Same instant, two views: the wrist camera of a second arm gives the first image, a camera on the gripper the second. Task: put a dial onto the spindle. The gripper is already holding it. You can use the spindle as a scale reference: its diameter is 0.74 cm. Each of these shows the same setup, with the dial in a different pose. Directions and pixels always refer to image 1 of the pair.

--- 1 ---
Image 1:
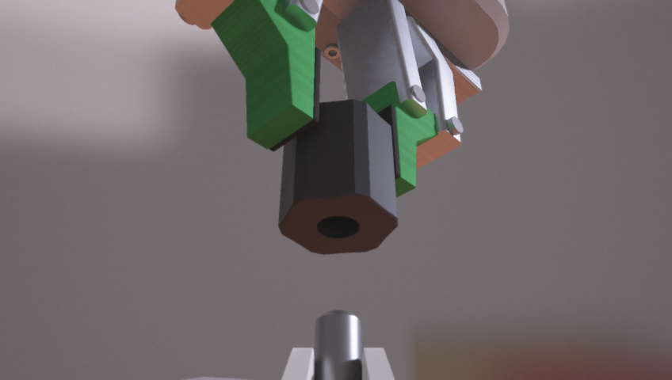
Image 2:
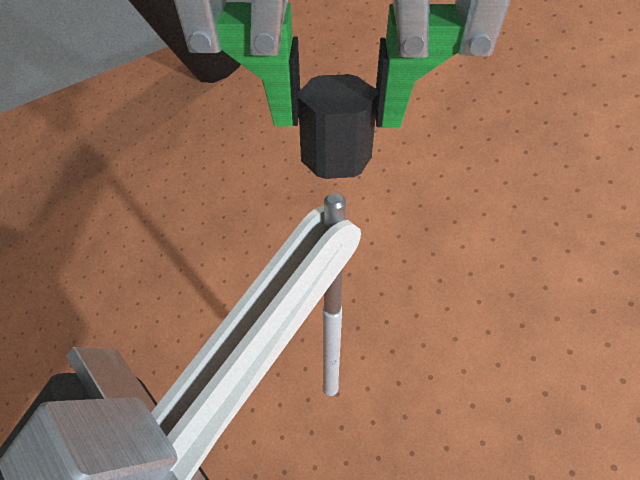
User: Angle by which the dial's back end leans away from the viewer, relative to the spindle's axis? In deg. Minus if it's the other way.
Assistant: 0

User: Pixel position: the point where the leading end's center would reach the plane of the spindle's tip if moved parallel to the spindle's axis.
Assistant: (338, 316)

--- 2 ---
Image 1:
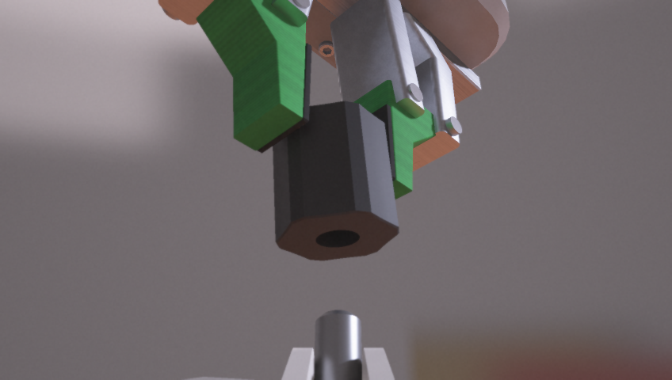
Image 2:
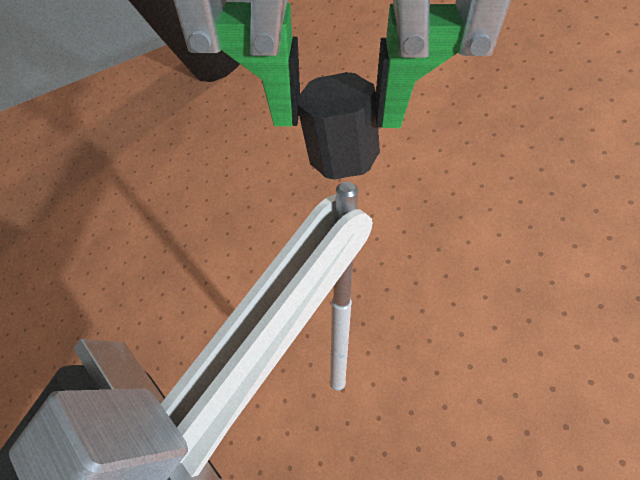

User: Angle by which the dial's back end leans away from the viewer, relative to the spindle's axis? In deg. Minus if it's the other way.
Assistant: -7

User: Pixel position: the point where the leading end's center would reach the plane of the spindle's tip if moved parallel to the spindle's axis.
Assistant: (337, 311)

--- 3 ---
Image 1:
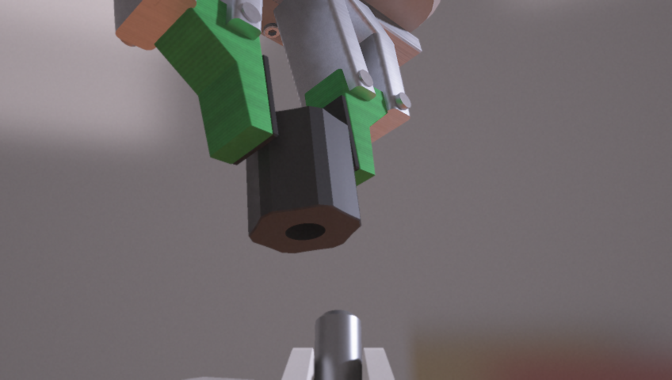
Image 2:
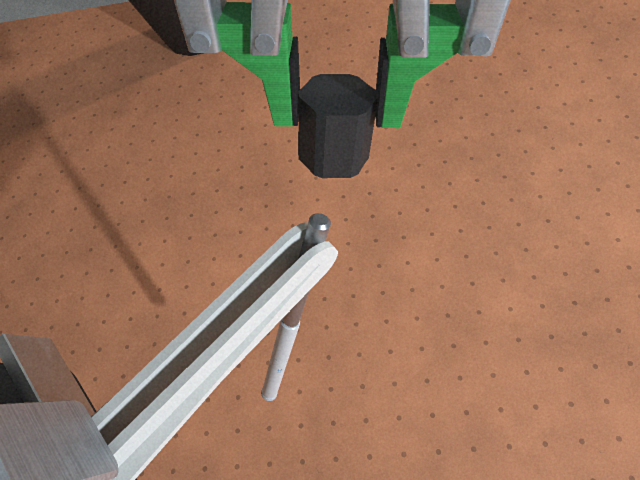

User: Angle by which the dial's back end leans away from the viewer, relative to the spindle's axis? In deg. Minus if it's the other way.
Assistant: -7

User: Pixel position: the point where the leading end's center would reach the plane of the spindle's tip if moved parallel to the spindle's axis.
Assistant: (301, 329)

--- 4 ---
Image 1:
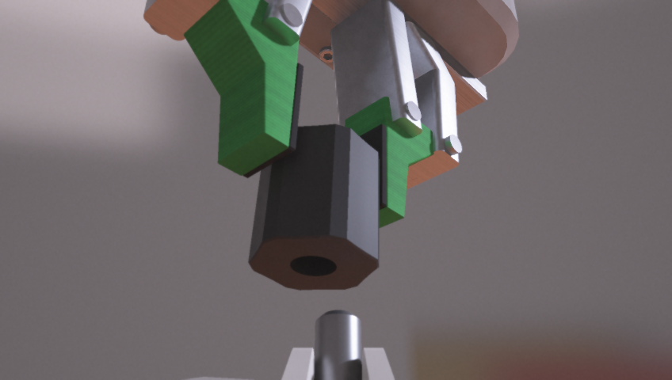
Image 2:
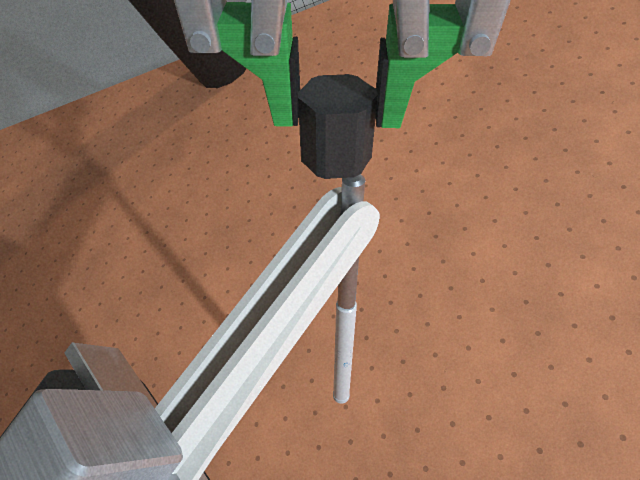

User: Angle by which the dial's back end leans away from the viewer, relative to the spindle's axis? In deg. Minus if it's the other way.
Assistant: -2

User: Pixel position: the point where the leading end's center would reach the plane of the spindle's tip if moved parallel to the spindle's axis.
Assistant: (312, 306)

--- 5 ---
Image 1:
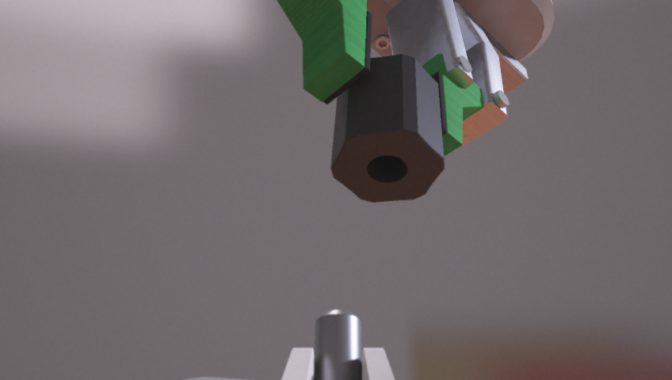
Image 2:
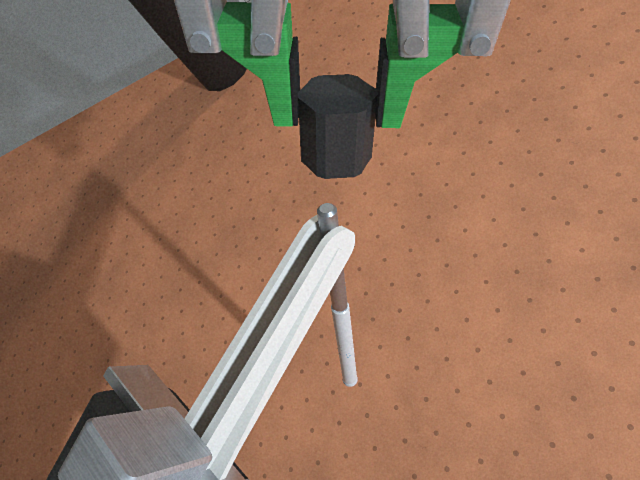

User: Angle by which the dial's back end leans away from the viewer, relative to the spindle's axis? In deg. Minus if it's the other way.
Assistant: 5

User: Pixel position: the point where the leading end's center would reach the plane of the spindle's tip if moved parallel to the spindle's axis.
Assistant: (396, 312)
